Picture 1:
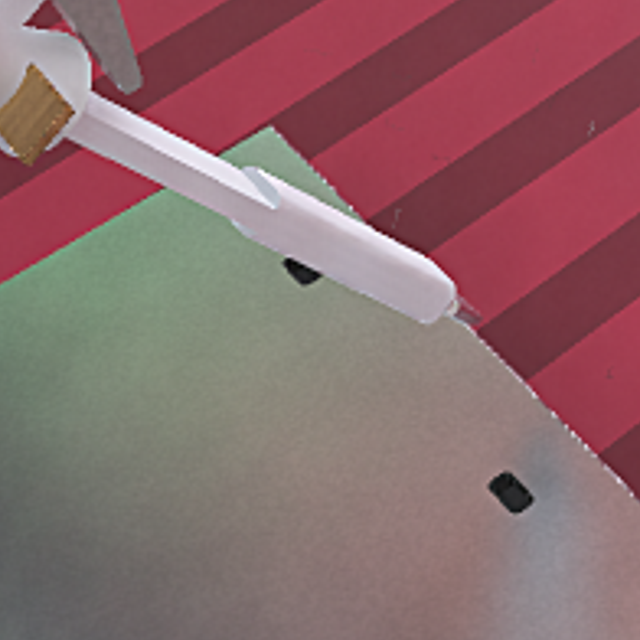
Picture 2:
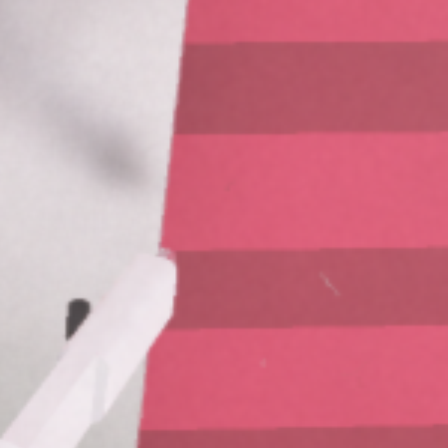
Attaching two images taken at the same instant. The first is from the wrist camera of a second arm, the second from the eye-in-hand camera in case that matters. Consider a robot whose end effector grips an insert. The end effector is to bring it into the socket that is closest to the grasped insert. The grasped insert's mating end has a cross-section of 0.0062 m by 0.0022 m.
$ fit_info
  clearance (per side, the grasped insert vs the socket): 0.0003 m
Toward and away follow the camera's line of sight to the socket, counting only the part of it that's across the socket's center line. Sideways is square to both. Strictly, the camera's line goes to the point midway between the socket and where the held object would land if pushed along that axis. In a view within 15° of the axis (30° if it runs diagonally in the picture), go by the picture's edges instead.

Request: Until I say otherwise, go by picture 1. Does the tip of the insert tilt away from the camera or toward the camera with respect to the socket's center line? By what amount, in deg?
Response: away, 3 degrees
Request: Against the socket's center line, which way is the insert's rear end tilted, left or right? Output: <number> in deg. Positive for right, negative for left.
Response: -23
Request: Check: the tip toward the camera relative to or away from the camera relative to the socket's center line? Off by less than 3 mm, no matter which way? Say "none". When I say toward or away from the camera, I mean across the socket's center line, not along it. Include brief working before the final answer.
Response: Picture 1: tip at [473, 315], socket at [511, 492]
Picture 2: tip at [169, 262], socket at [77, 321]
Let g be the gap along the axis, d the offset away from picture 1's camera, and s the offset to the right in picture 1
s ≈ 8.1 mm
In picture 1 it looks 22.2 mm out along the axis: 0.67 g + 0.74 d - 0.02 s = 22.2
In picture 2 it looks -6.3 mm out along the axis: 0.5 g - 0.82 d + 0.27 s = -6.3
Solving: g = 13.1 mm, d = 18.3 mm
Answer: away
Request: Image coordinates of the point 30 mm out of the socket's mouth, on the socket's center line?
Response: [413, 348]
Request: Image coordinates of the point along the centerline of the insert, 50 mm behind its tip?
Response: [141, 145]
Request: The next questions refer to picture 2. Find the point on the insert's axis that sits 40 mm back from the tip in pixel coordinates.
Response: [68, 402]
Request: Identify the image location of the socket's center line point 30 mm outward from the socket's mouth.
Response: [92, 434]
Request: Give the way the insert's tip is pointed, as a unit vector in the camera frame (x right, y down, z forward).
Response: [0.35, -0.45, 0.82]
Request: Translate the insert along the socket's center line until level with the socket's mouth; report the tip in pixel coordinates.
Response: [159, 220]
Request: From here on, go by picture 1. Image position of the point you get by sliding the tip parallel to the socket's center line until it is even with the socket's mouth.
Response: [511, 376]
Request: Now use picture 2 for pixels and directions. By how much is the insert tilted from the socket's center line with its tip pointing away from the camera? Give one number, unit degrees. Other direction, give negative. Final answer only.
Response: 7
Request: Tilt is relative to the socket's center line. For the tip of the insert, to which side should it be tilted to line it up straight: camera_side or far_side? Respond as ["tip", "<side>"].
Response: ["tip", "camera_side"]
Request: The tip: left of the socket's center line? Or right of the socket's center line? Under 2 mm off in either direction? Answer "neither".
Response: right
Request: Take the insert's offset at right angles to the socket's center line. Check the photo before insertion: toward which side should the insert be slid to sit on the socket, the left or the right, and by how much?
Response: The left, 14.3 mm
